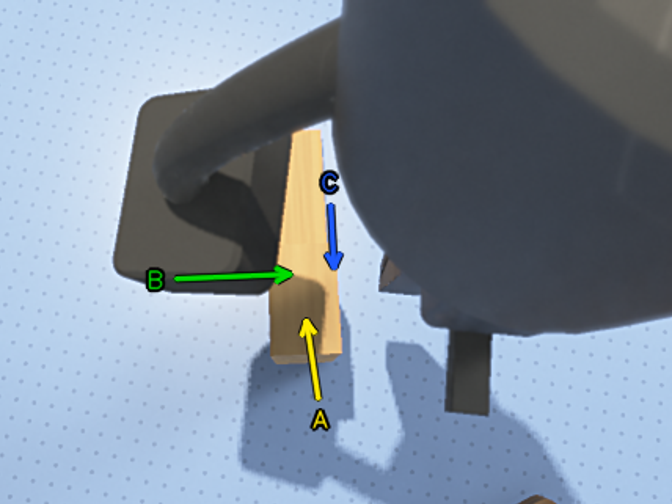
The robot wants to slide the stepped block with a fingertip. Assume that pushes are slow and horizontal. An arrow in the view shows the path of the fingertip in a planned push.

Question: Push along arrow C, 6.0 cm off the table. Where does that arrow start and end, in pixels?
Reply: From (330, 205) to (334, 267)

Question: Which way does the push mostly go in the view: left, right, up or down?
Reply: down

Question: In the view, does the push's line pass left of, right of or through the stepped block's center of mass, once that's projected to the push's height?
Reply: Right of it

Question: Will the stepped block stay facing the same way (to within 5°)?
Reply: No.
